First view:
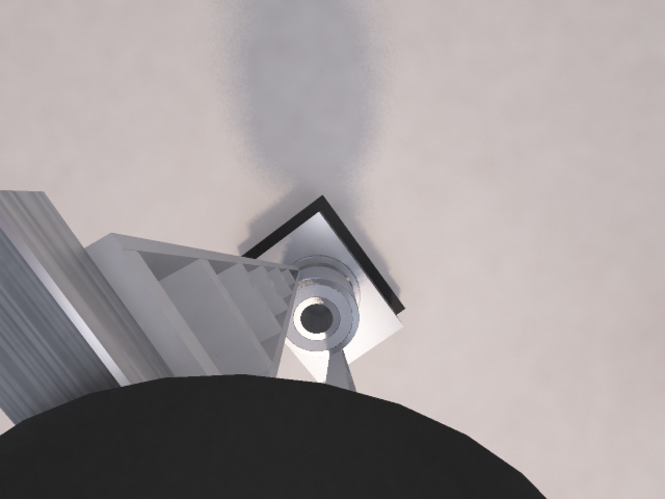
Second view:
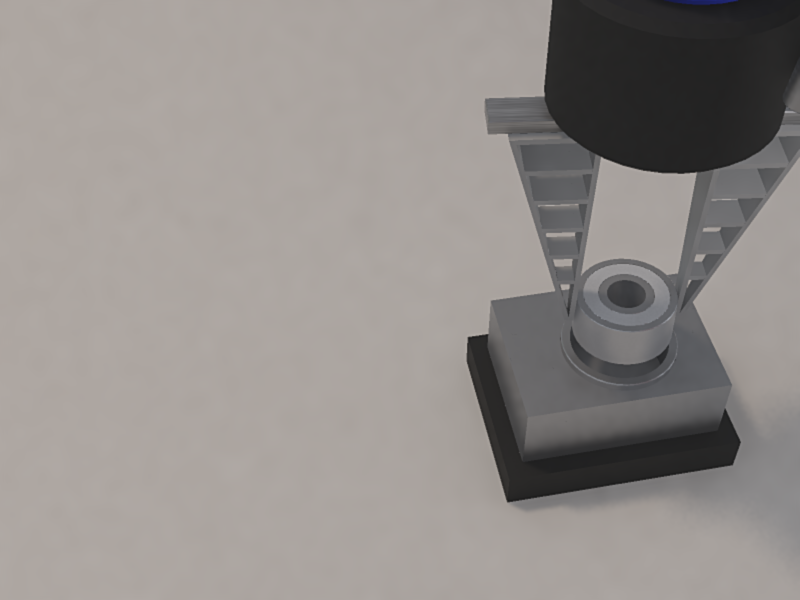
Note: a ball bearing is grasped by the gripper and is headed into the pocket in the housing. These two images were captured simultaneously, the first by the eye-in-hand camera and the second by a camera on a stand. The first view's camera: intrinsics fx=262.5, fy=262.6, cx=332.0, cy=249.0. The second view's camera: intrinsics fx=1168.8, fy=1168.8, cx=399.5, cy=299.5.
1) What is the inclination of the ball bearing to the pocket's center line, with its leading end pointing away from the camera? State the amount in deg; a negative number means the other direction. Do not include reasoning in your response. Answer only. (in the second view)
-1
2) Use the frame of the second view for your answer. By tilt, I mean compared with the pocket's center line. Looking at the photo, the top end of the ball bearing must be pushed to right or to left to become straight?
right
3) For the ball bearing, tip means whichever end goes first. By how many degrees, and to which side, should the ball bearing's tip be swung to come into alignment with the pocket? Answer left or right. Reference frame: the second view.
2 degrees, left
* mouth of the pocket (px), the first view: (318, 297)
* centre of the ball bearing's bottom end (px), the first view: (318, 302)
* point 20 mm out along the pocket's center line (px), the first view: (317, 310)
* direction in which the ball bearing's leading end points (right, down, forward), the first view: [-0.01, -0.20, 0.98]
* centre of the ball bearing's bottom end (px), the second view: (621, 326)
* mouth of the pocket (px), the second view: (619, 339)
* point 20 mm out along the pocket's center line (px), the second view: (625, 308)
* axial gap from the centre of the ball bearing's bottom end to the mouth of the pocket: 8.5 mm
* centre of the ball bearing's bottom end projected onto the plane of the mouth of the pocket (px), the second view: (619, 339)
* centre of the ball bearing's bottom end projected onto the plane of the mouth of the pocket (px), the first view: (318, 297)
